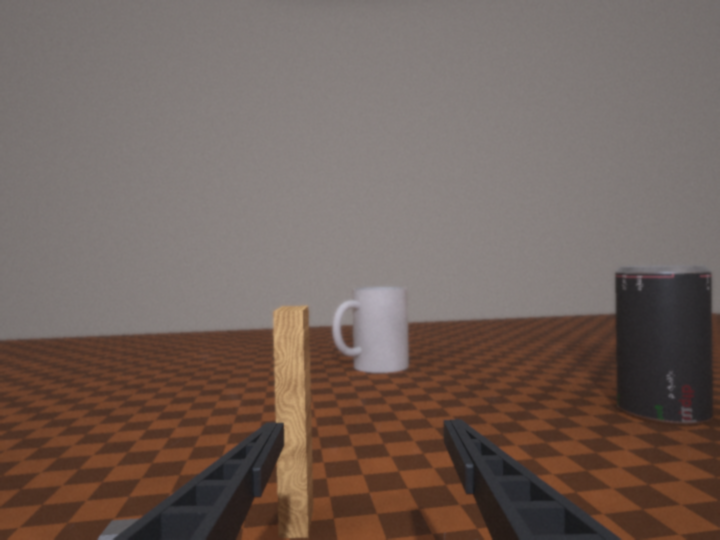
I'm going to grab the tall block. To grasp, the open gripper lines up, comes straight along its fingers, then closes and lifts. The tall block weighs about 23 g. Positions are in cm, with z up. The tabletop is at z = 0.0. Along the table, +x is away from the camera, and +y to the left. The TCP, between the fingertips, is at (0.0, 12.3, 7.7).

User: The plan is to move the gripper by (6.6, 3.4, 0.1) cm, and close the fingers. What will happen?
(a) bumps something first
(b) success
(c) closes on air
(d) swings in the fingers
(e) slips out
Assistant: c
